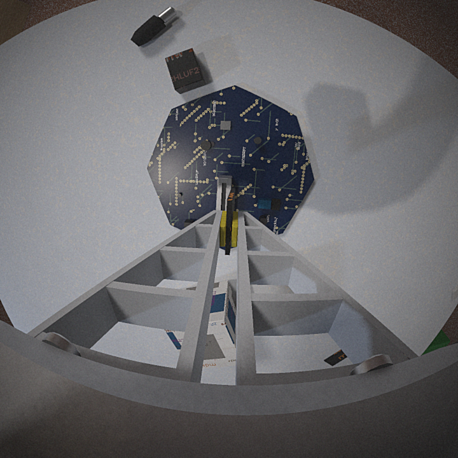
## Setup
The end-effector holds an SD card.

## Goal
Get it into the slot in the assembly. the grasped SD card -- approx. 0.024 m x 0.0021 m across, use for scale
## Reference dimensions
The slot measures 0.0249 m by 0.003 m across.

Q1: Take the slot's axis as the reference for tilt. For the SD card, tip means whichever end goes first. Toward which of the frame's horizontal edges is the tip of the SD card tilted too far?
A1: Toward the bottom edge

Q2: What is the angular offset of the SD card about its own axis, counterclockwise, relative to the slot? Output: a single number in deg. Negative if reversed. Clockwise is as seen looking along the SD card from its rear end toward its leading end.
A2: 1

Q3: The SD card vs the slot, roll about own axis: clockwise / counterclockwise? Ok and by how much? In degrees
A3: counterclockwise, 1 degree

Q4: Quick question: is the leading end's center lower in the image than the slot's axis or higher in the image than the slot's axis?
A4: higher

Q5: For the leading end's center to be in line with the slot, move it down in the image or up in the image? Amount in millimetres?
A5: down, 2.5 mm

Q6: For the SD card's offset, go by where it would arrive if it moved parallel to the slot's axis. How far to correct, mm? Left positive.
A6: 7.1 mm

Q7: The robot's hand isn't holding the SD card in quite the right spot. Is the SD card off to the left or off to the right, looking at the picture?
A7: It's off to the right.

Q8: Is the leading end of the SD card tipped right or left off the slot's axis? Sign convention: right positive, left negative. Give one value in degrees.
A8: 1

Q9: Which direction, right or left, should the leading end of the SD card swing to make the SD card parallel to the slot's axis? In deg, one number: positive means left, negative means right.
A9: 1

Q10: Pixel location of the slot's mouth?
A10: [223, 201]

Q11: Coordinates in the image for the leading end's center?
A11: [232, 209]

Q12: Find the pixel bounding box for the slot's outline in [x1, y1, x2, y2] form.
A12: [220, 182, 226, 218]

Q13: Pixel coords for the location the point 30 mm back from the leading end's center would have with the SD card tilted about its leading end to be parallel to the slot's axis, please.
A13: [229, 230]

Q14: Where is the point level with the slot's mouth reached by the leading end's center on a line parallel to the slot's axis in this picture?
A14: [233, 197]

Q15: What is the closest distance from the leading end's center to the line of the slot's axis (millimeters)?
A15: 7.5 mm
